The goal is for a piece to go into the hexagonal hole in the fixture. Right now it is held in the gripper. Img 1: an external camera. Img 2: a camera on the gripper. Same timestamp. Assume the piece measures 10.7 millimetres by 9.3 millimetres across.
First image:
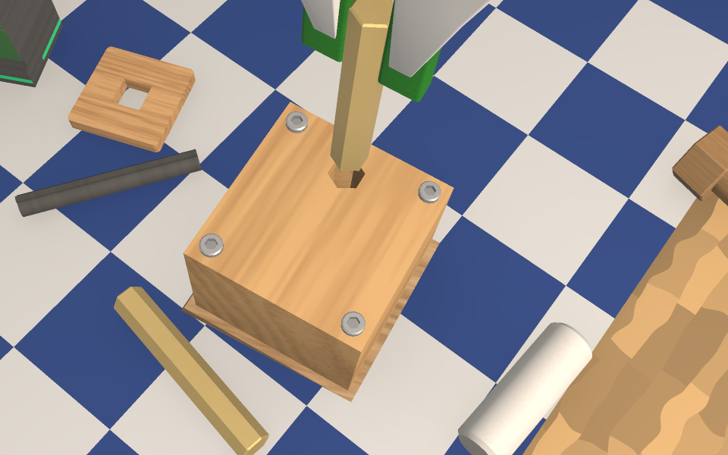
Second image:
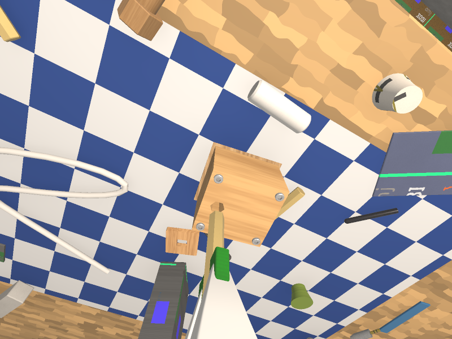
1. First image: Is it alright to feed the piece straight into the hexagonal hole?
Yes. It's lined up and straight, so push it straight in.
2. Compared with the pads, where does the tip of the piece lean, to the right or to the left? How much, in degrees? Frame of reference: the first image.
0 degrees
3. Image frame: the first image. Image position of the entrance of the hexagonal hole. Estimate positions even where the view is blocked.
(346, 173)
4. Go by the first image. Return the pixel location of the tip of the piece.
(349, 156)
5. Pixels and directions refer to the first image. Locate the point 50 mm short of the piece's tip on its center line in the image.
(367, 49)
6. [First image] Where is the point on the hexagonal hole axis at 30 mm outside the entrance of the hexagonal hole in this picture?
(355, 119)
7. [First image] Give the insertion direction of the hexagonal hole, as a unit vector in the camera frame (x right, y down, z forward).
[-0.11, 0.41, 0.91]
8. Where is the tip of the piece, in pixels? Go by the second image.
(216, 216)
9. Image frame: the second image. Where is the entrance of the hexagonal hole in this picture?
(217, 207)
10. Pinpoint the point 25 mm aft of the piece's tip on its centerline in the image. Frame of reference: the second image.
(215, 241)
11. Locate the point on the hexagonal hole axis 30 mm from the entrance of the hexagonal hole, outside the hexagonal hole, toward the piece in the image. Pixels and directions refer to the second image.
(215, 236)
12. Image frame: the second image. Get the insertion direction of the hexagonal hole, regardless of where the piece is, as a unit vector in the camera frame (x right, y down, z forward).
[0.00, -0.46, 0.89]
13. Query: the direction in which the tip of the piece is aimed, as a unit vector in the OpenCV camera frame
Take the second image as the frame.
[0.00, -0.46, 0.89]
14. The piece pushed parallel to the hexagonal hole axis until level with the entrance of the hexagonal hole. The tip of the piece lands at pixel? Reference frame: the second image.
(217, 207)
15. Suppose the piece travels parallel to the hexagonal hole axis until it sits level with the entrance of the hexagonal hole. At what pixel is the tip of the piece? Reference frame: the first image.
(346, 173)
